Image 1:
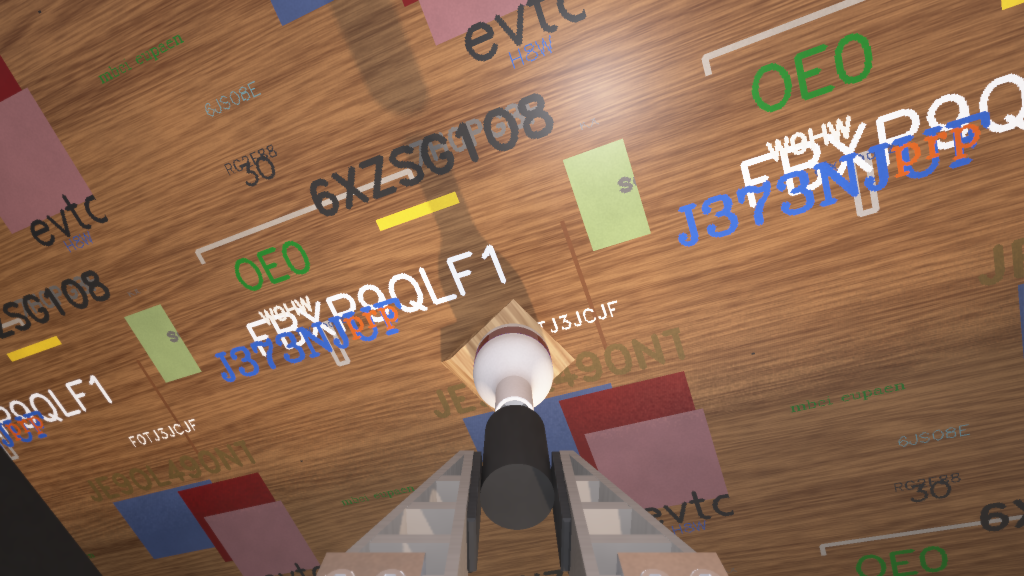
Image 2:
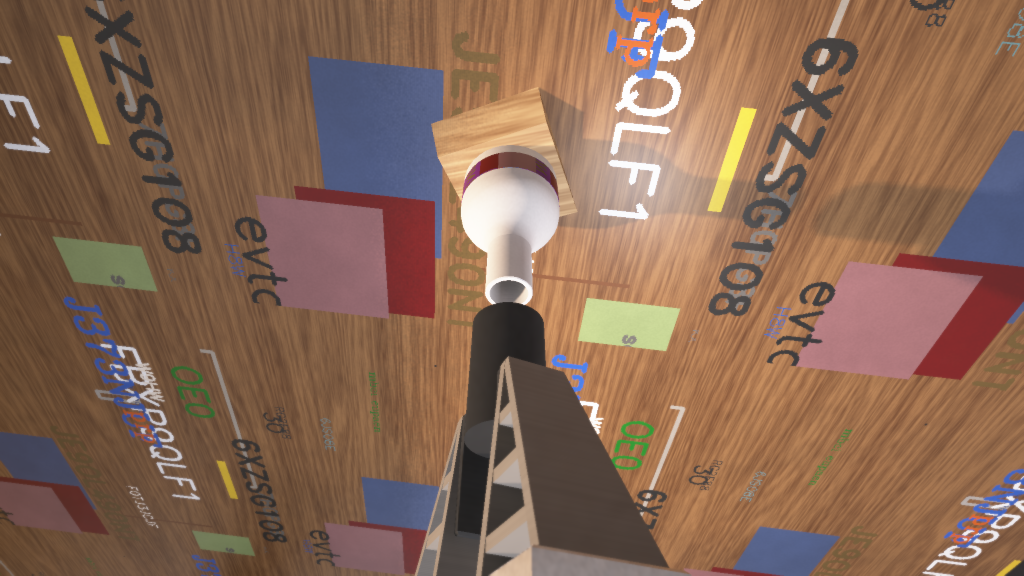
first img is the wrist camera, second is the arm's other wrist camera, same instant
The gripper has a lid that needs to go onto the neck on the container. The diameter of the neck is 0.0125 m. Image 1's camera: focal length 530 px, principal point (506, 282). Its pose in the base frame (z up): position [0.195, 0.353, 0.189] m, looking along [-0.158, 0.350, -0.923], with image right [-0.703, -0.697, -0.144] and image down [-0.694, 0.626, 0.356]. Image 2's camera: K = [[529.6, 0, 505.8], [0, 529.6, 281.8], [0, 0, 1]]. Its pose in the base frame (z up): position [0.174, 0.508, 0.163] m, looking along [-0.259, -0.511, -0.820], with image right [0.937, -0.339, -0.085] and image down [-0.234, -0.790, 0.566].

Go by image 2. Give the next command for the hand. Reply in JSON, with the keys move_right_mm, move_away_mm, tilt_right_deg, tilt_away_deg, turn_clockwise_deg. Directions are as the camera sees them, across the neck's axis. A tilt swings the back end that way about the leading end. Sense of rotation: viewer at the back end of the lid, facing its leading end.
{"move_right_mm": 0.0, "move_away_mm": 0.0, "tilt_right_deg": 0, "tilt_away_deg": 0, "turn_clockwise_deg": 0}
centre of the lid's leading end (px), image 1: (515, 432)
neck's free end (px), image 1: (514, 415)
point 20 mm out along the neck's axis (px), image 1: (515, 448)
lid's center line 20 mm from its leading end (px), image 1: (516, 470)
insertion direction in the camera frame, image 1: [0.00, -0.22, 0.98]
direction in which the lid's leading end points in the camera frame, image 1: [0.00, -0.22, 0.98]
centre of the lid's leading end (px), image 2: (508, 325)
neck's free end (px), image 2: (508, 293)
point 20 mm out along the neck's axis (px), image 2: (507, 355)
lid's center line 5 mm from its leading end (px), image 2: (508, 341)
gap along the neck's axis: 10.6 mm
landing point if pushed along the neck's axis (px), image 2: (508, 293)
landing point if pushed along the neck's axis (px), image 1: (514, 415)
